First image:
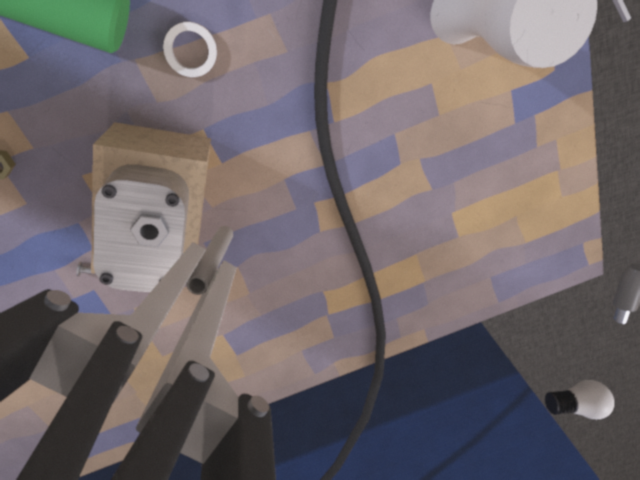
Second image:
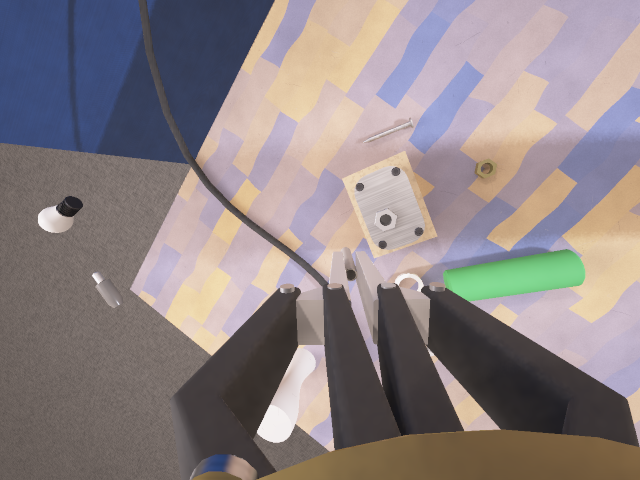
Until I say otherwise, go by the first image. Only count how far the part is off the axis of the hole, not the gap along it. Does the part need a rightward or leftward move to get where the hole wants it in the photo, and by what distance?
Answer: Leftward, 29.5 mm

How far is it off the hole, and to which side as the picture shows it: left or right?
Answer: 29.5 mm to the right

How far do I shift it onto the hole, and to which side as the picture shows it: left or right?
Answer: 29.5 mm to the left

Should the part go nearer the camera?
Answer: No

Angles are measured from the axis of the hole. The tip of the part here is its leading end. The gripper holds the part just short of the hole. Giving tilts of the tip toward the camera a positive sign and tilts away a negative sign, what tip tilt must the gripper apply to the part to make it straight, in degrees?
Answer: +4°

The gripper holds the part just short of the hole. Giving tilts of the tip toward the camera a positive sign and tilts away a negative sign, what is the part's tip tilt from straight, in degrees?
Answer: -4°

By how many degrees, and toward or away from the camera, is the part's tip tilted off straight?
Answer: 4 degrees, away from the camera.

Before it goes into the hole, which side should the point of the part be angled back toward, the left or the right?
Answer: It should be angled back toward the left.

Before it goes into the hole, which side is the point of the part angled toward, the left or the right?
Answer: It's angled toward the right.

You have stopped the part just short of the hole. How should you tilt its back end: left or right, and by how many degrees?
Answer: Right, 10°
